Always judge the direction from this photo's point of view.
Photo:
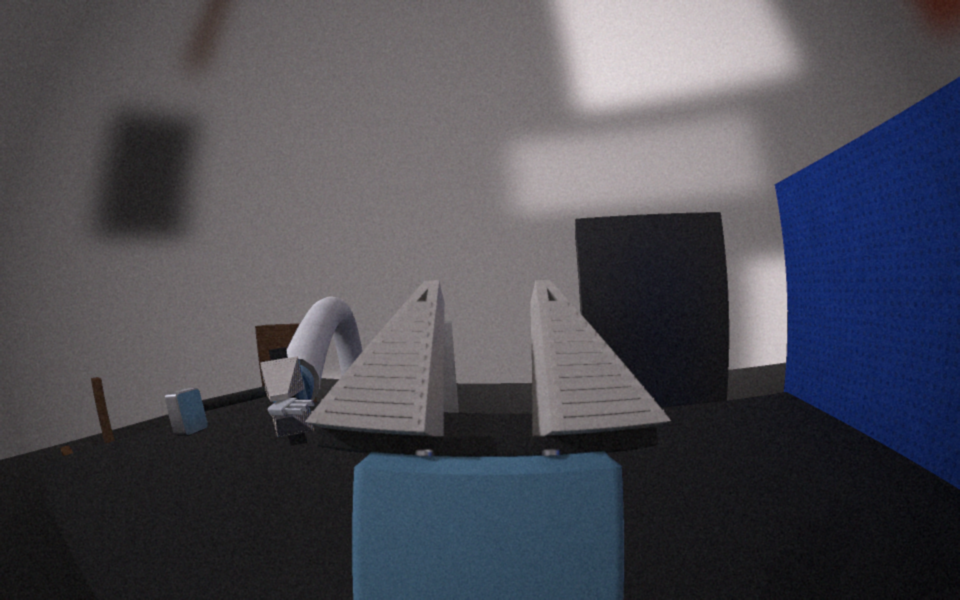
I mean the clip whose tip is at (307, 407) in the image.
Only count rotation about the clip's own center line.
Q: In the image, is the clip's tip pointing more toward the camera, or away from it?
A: toward
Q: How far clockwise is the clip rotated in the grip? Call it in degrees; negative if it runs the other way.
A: -16
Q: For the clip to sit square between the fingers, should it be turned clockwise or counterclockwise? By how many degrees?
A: 16 deg clockwise
